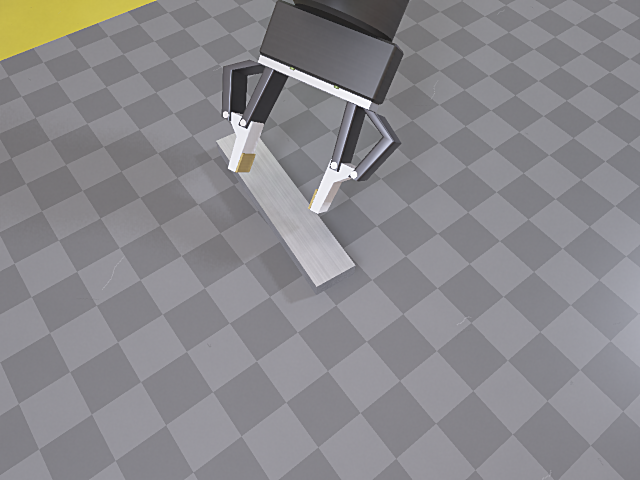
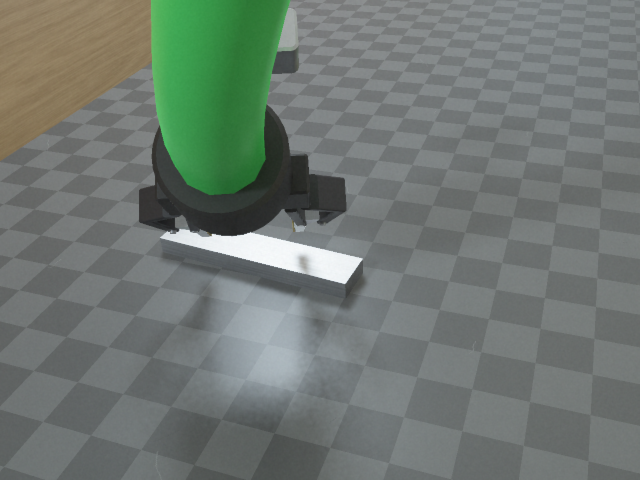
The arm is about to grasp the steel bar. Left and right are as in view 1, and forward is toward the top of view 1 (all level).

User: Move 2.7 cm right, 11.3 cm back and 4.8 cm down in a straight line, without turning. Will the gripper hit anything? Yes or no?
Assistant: Yes
